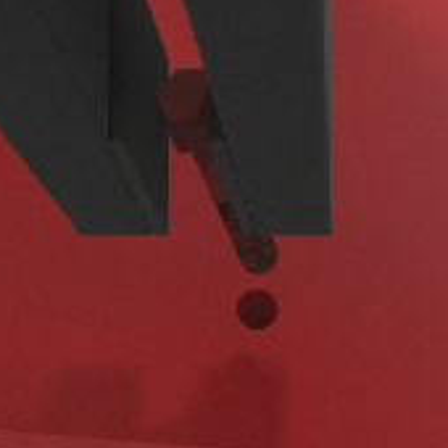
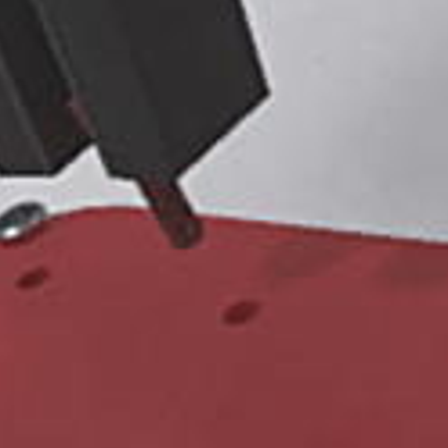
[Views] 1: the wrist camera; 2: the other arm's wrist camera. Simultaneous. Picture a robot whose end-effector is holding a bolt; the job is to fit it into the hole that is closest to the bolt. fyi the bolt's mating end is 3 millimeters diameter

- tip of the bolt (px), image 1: (260, 259)
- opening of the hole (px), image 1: (257, 309)
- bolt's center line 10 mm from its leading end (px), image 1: (222, 170)
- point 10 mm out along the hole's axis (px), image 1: (240, 258)
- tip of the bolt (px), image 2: (187, 236)
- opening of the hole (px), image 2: (241, 312)
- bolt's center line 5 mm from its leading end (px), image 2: (164, 195)
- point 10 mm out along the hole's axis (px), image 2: (196, 212)
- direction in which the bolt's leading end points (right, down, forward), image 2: [0.30, 0.57, 0.77]
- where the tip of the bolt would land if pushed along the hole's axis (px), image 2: (224, 316)
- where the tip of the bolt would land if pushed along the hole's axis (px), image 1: (272, 300)

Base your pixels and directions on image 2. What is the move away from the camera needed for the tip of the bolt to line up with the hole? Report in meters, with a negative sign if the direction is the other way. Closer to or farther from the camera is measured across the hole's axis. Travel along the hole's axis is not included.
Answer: -0.0004

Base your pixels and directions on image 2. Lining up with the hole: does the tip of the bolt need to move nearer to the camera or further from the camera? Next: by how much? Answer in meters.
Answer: 0.0004 m nearer

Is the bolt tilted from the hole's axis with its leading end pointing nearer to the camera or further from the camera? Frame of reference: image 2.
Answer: further

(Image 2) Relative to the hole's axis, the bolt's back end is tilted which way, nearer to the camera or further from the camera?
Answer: nearer
